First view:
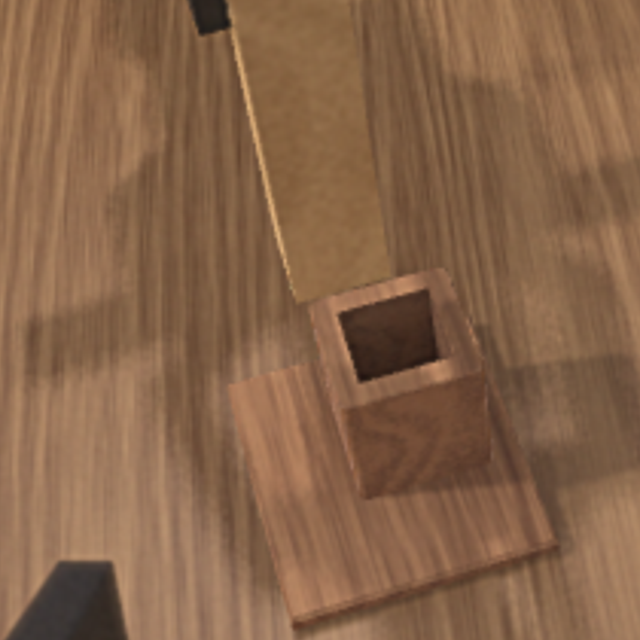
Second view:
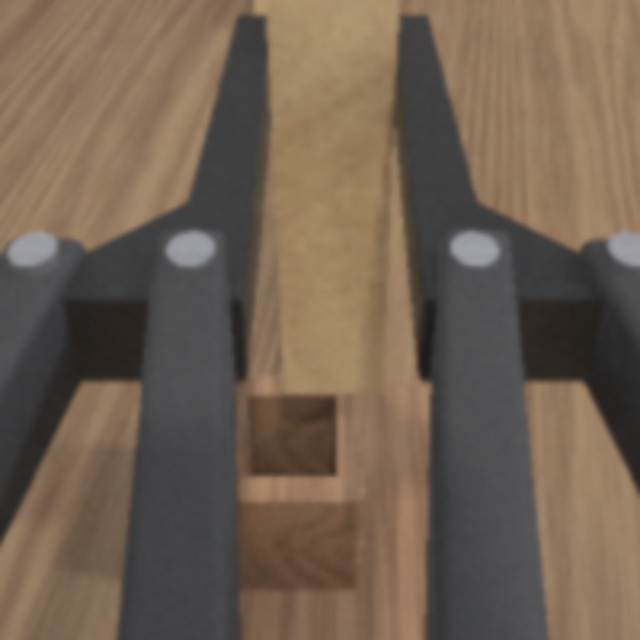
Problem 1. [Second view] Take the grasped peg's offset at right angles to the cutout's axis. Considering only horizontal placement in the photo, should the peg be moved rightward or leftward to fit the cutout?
It should be moved leftward.

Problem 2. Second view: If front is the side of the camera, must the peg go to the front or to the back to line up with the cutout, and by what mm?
To the back, 1.2 mm.
